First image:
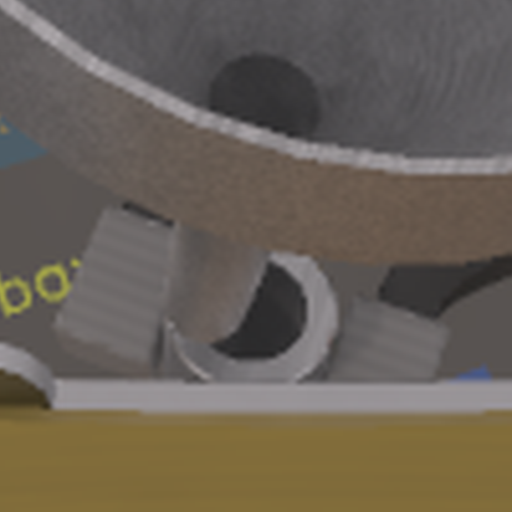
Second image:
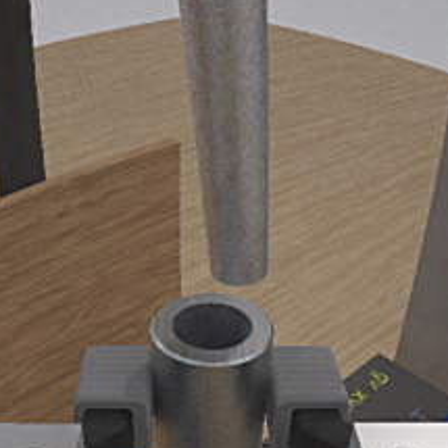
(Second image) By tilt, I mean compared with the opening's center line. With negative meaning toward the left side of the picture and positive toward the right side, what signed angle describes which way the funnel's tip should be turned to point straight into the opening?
-5°
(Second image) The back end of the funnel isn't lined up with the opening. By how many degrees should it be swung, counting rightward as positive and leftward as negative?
+5°
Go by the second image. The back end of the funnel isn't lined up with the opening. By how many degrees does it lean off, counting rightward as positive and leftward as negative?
-5°
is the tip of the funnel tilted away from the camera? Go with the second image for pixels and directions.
yes
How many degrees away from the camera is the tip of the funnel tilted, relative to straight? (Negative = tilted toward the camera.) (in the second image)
2°
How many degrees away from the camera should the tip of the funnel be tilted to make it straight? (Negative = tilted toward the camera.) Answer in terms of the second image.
-2°
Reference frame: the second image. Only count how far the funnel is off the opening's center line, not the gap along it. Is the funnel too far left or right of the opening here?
right
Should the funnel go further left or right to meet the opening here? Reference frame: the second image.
left
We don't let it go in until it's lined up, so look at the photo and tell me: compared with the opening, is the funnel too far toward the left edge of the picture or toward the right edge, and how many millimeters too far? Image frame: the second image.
Toward the right edge, 3.6 mm
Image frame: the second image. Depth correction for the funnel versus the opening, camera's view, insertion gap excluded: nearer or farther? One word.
nearer
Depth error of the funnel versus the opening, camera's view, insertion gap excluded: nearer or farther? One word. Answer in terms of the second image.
farther
